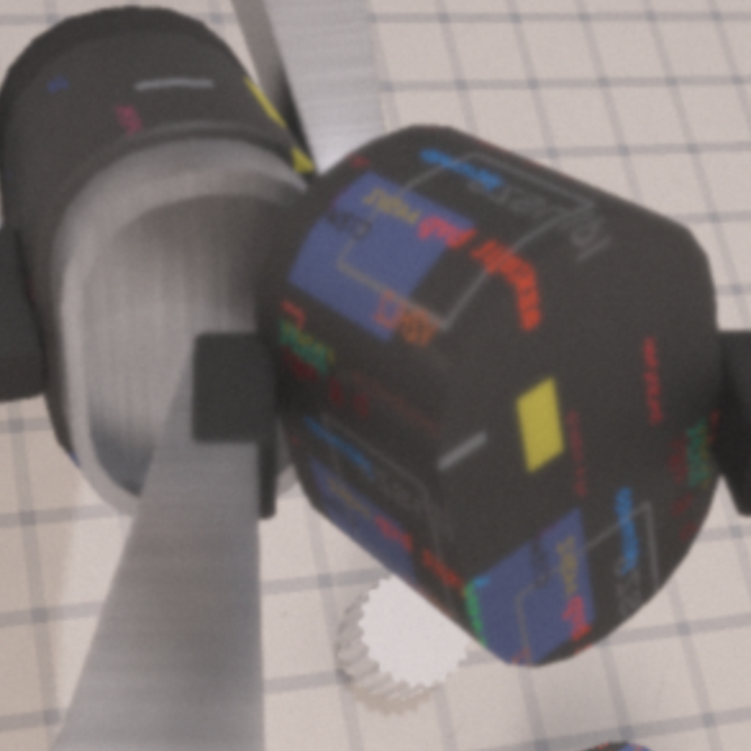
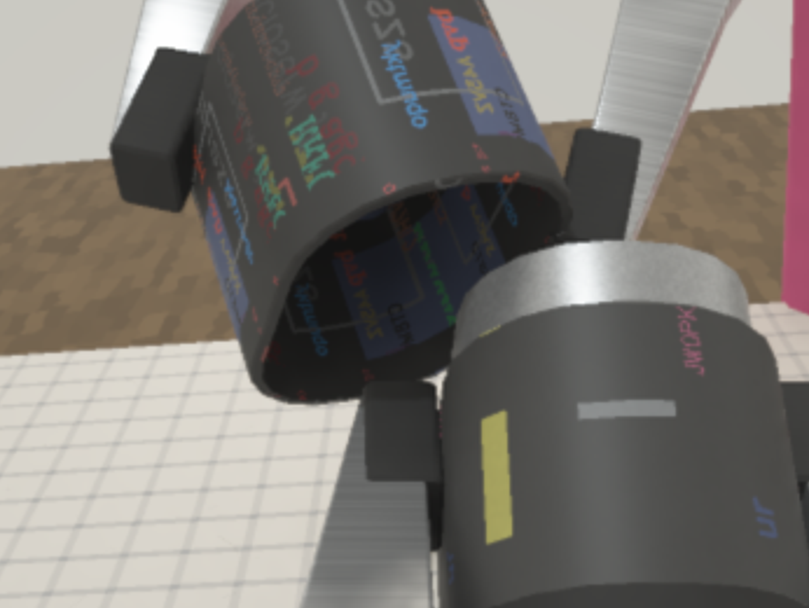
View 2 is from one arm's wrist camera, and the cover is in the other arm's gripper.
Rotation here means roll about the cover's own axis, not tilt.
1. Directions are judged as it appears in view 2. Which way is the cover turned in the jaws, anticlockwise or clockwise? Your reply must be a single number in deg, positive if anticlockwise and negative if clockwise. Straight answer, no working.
-16.0
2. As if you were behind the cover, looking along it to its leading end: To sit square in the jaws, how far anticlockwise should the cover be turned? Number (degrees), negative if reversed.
-16.0
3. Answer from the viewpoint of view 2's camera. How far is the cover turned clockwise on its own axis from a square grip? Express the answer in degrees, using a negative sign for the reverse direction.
16.0
